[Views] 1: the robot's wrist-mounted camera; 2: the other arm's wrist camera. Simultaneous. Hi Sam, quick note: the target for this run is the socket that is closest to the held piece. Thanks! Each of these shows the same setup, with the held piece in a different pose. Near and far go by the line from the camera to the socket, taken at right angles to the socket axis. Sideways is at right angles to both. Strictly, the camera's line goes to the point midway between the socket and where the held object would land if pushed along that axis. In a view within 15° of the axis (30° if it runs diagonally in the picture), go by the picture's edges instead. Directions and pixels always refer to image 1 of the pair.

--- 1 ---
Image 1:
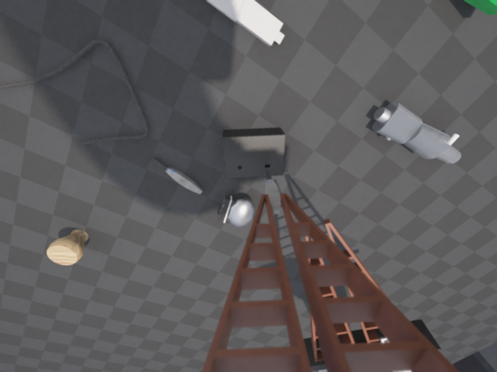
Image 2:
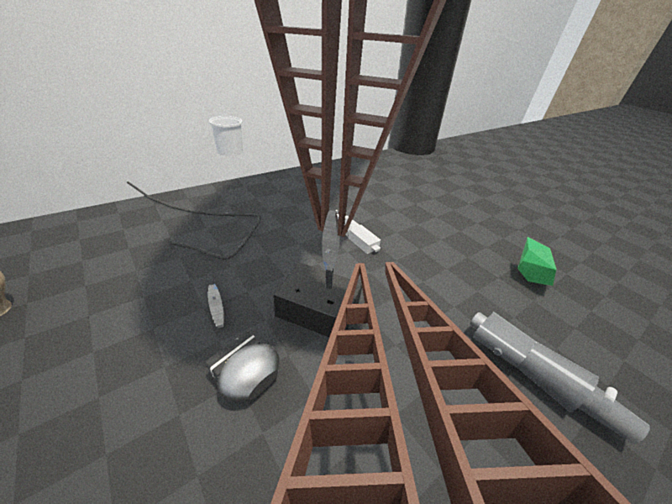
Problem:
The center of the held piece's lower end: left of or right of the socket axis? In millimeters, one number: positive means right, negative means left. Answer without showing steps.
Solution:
-1.8

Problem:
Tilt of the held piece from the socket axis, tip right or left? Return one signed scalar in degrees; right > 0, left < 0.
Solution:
+2.0

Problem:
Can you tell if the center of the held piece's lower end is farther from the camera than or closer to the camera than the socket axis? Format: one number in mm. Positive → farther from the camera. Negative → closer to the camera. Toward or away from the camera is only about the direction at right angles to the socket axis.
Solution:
-1.1

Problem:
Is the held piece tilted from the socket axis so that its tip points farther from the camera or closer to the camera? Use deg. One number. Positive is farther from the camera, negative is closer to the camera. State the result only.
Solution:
+0.8

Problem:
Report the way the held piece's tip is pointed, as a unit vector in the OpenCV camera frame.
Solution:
[-0.03, -0.49, 0.87]

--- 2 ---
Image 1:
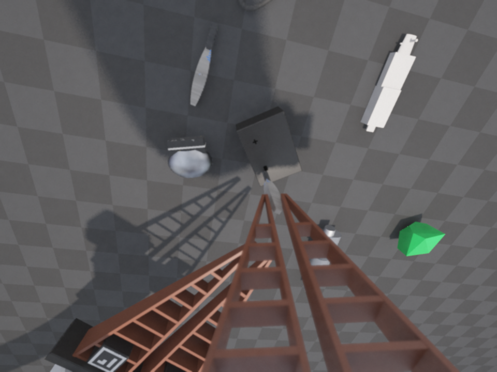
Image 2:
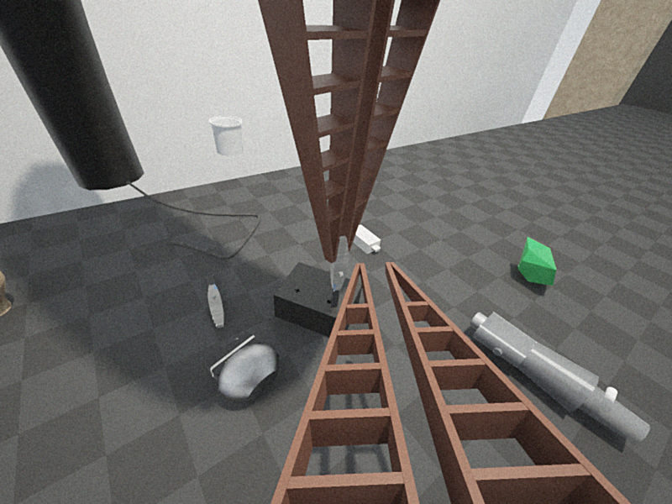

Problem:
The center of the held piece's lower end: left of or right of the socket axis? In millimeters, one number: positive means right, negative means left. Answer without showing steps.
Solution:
-1.5

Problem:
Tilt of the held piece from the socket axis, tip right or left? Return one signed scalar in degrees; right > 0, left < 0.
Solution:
0.0

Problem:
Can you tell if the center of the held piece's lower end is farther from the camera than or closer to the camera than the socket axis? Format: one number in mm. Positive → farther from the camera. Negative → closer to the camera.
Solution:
+3.1

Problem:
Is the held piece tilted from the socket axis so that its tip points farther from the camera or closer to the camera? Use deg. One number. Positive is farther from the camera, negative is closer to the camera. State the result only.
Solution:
0.0

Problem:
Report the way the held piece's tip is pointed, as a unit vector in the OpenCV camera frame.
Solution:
[-0.06, -0.48, 0.88]

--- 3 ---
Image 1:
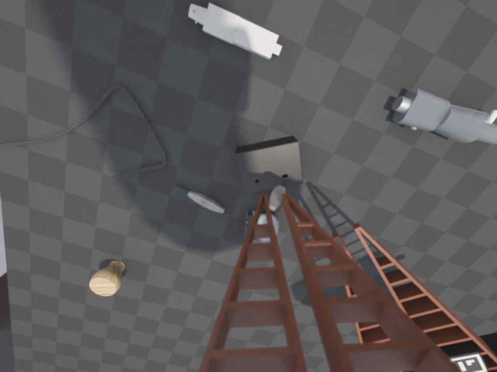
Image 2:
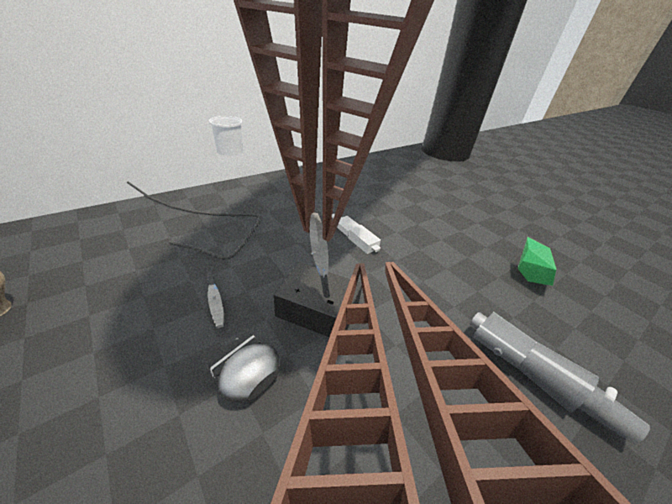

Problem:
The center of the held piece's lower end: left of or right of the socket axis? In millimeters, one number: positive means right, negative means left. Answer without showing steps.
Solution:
-2.3

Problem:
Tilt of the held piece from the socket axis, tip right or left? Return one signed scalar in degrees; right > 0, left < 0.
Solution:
+13.2

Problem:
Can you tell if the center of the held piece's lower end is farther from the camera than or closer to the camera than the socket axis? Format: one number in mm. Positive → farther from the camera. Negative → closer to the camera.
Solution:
+1.5

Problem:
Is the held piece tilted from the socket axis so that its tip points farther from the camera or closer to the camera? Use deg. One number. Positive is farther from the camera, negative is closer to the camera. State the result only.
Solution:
+14.0

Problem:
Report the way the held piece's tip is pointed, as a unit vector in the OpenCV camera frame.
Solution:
[0.30, -0.29, 0.91]
